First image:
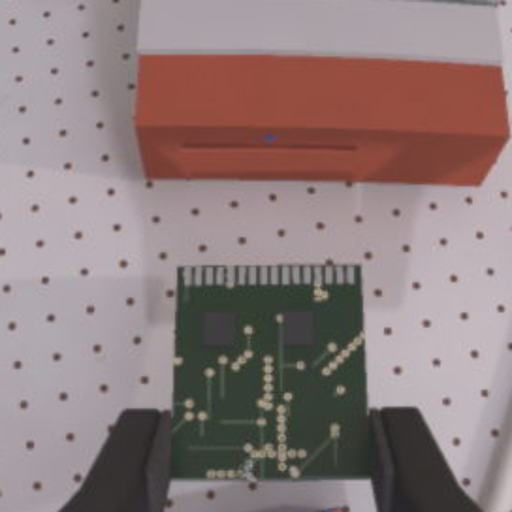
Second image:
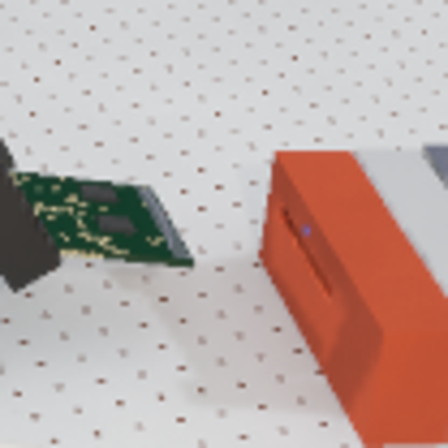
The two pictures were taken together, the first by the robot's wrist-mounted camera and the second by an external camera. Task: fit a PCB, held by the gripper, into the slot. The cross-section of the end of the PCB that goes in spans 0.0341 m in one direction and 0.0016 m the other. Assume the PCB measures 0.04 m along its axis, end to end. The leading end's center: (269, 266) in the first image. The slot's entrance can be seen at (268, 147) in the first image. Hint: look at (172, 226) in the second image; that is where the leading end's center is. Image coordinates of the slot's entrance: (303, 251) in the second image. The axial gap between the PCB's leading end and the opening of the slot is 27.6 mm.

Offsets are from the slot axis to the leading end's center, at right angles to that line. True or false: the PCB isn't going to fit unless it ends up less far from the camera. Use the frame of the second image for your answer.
False
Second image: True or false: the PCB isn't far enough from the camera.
True
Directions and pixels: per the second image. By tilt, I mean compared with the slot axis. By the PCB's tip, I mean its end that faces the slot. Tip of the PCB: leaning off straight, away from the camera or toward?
Away
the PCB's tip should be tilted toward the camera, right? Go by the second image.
yes
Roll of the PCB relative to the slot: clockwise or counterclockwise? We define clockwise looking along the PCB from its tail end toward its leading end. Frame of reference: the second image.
Counterclockwise
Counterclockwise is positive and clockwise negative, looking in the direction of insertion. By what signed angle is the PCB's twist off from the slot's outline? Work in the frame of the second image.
+3°
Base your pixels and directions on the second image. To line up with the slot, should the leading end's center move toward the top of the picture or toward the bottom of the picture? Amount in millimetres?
Down, 5.1 mm
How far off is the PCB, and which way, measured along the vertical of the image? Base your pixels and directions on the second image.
5.1 mm toward the top
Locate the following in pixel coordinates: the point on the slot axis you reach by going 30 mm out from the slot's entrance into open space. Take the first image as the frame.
(268, 288)
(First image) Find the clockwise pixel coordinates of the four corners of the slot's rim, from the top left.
(181, 144), (355, 146), (354, 152), (181, 150)
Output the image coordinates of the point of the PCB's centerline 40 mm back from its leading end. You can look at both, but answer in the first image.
(270, 477)
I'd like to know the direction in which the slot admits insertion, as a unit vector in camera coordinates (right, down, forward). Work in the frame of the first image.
[0.00, -0.98, 0.22]
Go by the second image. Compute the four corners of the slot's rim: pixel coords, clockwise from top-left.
(280, 204), (330, 288), (328, 300), (279, 215)
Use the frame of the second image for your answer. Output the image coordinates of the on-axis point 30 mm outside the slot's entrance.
(157, 252)
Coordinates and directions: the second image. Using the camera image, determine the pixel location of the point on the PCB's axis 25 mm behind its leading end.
(48, 213)
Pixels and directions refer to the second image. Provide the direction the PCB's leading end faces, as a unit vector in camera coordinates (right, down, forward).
[0.91, 0.10, 0.40]
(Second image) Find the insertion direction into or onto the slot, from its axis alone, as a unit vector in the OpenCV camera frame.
[0.94, -0.02, 0.34]
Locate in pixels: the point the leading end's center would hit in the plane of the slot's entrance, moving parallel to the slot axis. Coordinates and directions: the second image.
(307, 225)
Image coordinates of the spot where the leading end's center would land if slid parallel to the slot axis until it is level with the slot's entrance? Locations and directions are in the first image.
(268, 134)
